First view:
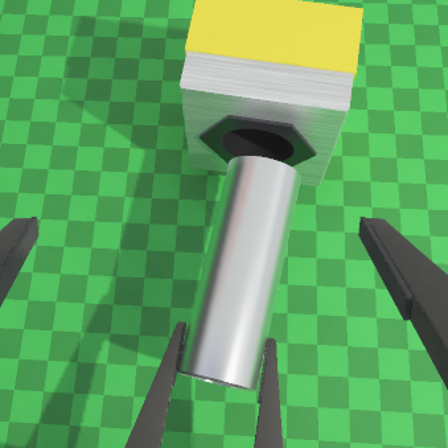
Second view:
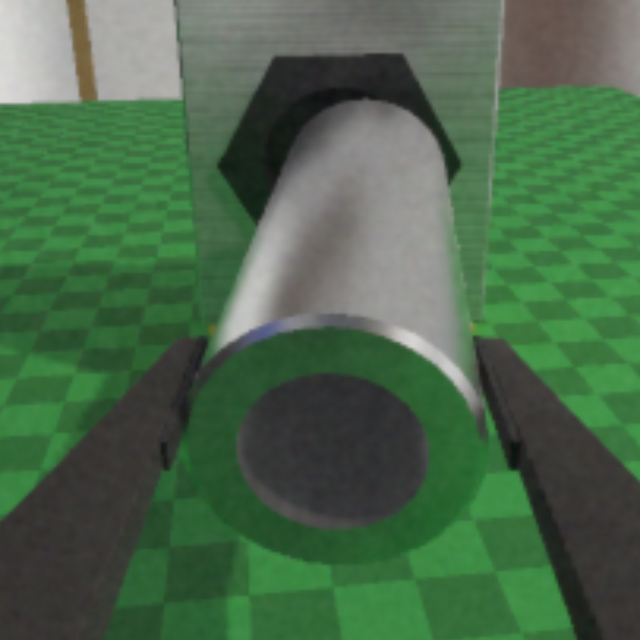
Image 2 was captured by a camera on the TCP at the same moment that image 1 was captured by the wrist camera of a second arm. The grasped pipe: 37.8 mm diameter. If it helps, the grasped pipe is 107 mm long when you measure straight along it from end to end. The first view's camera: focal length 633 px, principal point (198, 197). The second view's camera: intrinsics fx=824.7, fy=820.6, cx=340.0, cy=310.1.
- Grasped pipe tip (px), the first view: (264, 171)
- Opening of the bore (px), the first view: (256, 146)
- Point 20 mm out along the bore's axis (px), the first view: (251, 181)
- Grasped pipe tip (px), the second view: (365, 179)
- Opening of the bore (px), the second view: (339, 165)
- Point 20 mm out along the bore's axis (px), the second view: (339, 186)
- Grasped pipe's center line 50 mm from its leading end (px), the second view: (355, 264)
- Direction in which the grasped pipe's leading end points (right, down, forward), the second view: [0.06, -0.45, 0.89]
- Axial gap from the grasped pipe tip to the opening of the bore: 13 mm
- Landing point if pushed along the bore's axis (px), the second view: (363, 165)
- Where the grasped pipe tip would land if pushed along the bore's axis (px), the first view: (268, 148)
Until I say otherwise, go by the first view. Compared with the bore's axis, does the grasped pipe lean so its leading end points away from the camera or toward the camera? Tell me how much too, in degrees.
Toward, 3°
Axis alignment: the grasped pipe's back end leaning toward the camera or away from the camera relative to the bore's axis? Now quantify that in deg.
Away, 3°
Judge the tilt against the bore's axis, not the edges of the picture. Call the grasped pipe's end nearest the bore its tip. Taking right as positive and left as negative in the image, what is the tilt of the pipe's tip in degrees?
4°
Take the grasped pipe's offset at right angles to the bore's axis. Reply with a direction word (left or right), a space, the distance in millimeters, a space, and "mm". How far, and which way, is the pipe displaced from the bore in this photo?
right 6 mm
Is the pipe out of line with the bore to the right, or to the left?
right
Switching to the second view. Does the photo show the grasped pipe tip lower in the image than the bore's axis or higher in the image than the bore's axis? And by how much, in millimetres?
0 mm
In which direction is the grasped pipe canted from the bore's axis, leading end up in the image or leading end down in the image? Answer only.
Up
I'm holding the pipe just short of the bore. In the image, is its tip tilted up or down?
Up
